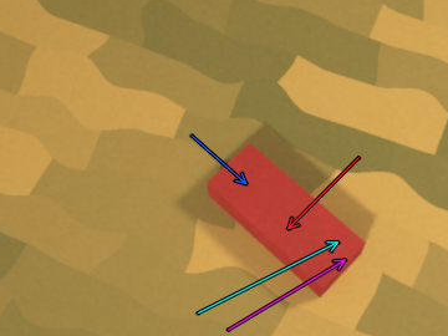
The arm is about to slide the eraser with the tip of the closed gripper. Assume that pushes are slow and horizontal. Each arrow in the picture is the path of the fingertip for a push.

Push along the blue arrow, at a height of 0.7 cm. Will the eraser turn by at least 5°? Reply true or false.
false
